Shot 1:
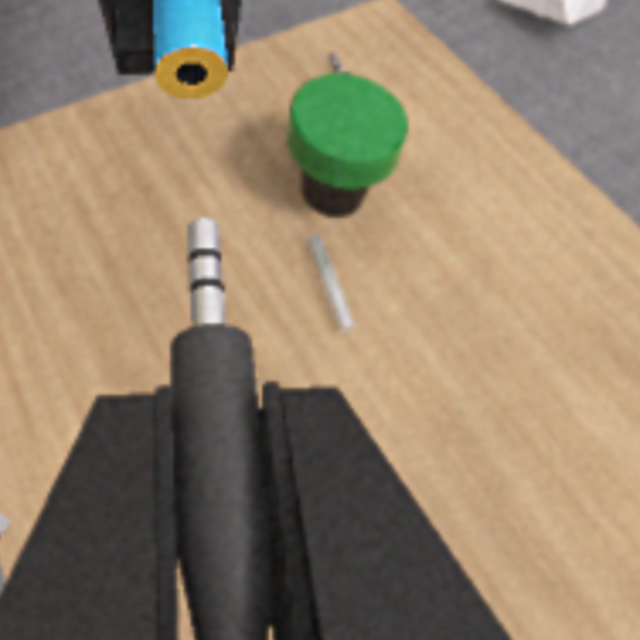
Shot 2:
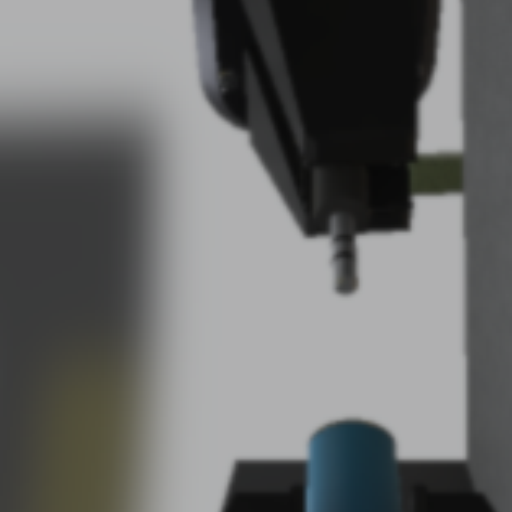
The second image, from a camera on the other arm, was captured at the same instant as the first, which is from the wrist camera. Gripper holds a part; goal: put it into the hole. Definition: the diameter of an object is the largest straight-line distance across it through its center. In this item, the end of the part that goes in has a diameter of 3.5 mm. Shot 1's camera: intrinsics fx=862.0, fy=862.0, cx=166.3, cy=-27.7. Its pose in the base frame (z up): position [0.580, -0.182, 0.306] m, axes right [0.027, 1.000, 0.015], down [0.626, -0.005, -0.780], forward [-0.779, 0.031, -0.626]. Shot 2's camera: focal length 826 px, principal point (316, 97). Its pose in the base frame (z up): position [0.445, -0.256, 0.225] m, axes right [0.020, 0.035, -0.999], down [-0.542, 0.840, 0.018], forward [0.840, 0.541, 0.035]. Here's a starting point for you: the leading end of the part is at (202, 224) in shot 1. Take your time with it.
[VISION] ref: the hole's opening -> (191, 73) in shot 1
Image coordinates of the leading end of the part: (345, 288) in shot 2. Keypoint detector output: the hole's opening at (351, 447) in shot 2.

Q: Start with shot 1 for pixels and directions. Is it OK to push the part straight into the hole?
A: Yes. It's lined up and straight, so slide it straight in.
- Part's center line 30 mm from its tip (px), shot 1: (224, 531)
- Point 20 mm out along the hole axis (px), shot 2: (346, 308)
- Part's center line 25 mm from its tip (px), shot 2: (340, 172)
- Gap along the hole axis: 23.5 mm
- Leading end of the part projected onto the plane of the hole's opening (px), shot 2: (351, 447)
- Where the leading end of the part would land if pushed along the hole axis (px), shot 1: (191, 73)
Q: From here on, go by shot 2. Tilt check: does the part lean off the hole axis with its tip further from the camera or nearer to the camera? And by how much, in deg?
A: 0 degrees
